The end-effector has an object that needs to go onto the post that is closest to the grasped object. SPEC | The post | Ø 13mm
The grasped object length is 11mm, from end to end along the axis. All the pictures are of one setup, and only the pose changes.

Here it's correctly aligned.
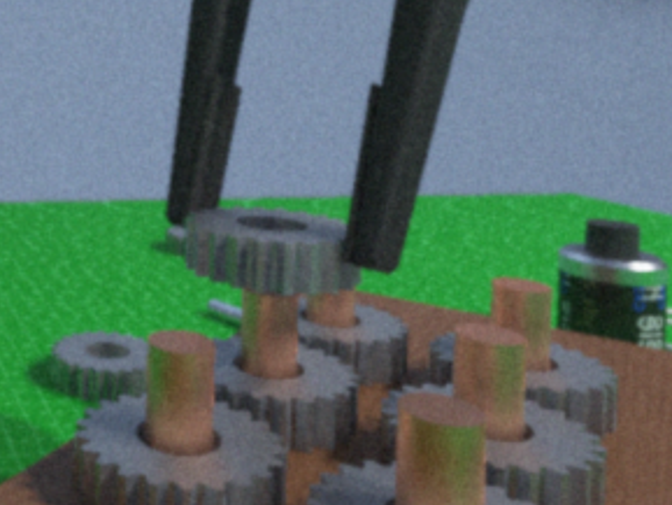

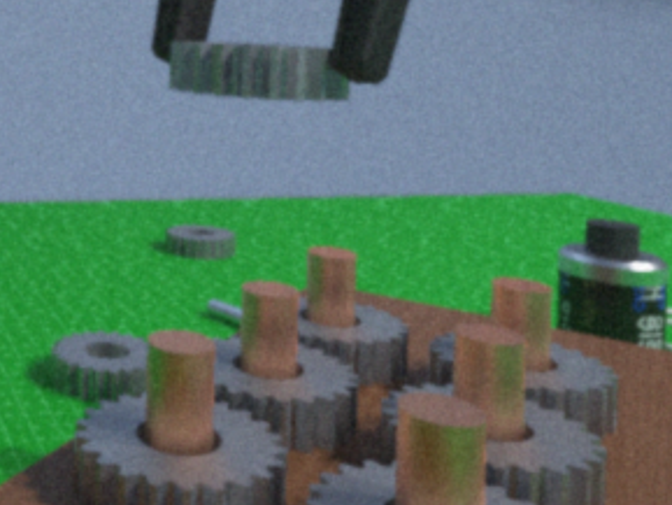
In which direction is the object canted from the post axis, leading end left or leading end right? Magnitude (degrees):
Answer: Left, 1 degree

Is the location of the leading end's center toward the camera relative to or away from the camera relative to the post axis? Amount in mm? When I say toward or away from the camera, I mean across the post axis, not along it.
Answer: Toward, 5.8 mm

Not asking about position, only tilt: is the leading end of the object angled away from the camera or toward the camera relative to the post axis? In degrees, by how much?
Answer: Away, 1 degree

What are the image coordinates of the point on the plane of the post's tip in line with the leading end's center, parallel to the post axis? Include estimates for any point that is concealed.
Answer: (251, 293)

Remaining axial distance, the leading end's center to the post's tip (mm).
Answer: 46.9 mm

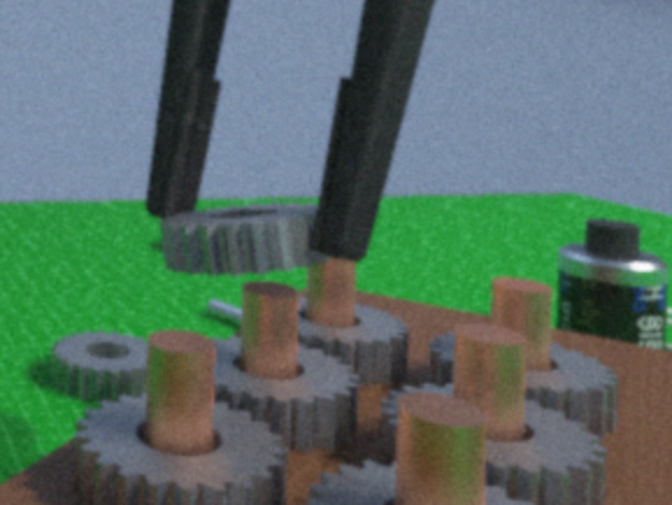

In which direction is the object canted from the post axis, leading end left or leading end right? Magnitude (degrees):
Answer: Right, 9 degrees

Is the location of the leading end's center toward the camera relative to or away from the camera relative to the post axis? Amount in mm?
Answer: Away, 3.0 mm

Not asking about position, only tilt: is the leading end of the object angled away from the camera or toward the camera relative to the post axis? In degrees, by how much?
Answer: Toward, 4 degrees

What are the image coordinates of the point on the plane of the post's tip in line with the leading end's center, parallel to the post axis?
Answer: (248, 283)

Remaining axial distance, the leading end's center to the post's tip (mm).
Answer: 5.7 mm

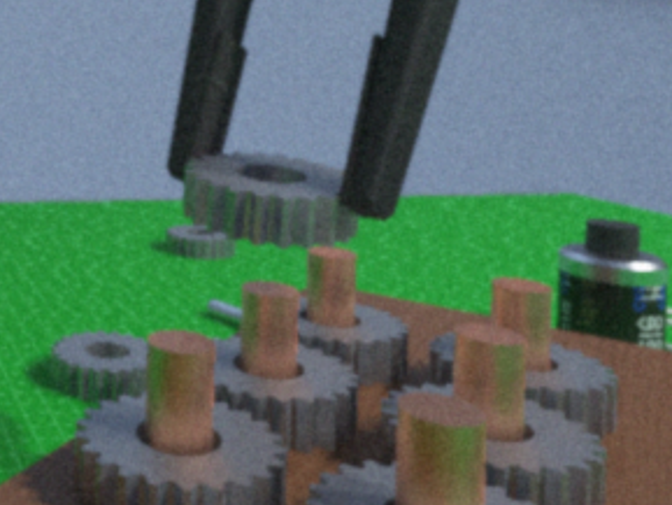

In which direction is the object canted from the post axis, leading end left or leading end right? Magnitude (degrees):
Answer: Left, 3 degrees

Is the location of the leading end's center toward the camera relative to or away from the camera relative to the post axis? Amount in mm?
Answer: Away, 1.6 mm

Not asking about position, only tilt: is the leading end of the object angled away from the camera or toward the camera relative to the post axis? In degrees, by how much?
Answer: Away, 6 degrees

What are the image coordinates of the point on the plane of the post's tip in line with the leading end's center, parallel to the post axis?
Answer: (265, 286)

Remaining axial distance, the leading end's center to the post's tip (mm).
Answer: 16.4 mm

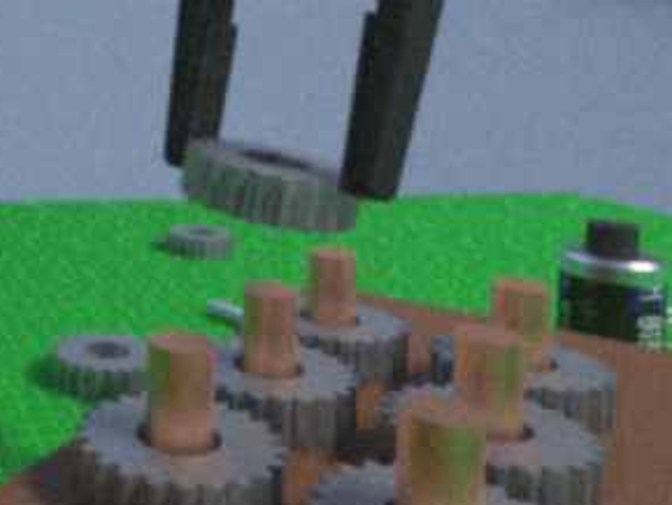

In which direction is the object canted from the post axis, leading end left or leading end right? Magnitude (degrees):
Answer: Left, 8 degrees

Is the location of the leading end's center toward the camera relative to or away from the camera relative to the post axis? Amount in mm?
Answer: Toward, 3.0 mm

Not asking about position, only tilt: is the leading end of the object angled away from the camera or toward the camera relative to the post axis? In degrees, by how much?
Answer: Away, 3 degrees

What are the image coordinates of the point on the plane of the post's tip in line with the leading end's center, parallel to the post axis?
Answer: (263, 291)

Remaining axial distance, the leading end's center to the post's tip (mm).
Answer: 20.3 mm

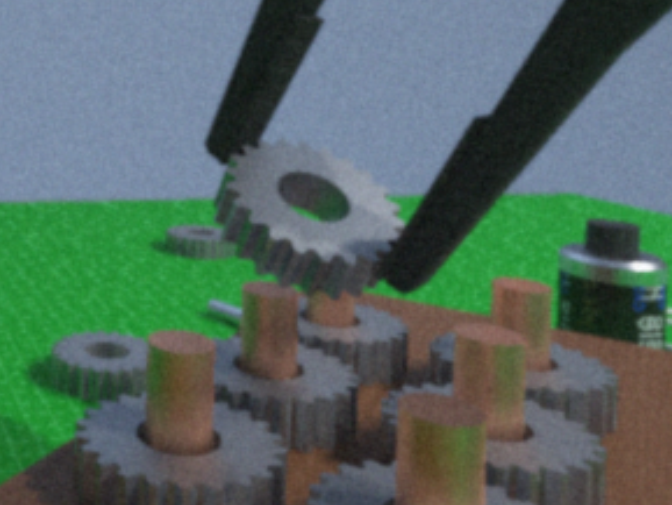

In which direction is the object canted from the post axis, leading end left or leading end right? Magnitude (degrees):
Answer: Left, 16 degrees

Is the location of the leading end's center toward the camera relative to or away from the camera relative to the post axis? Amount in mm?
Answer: Toward, 1.8 mm

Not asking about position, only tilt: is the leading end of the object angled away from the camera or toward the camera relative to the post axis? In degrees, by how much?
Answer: Away, 29 degrees

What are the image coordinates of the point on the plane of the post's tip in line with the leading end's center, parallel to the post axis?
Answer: (296, 293)

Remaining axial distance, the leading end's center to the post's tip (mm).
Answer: 14.7 mm

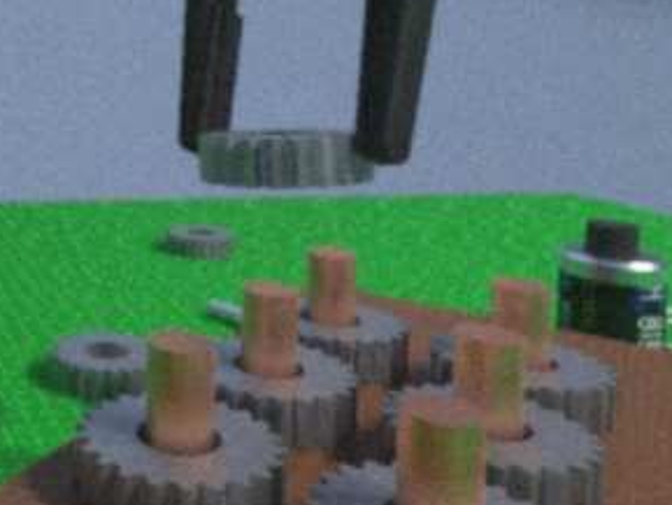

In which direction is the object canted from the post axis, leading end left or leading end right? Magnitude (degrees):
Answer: Right, 4 degrees

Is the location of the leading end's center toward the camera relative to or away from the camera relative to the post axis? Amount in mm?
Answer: Away, 4.4 mm

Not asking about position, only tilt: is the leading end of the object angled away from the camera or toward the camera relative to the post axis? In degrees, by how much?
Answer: Toward, 2 degrees

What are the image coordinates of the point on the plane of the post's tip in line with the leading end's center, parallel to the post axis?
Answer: (282, 285)

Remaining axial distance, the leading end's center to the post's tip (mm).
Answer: 25.6 mm

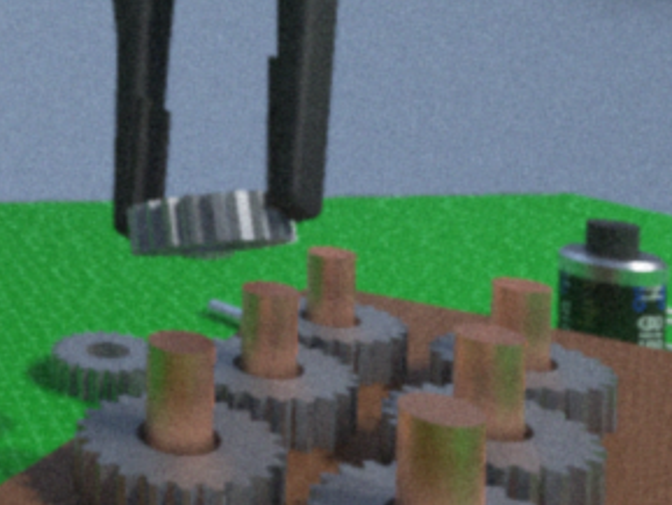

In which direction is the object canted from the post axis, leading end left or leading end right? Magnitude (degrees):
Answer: Right, 10 degrees

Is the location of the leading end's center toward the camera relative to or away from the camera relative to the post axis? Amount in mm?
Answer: Away, 6.1 mm

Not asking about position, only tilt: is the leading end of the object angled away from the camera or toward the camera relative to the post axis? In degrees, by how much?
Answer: Toward, 17 degrees

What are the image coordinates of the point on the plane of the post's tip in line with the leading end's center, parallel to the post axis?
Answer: (211, 276)

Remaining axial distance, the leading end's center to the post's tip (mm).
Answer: 7.0 mm
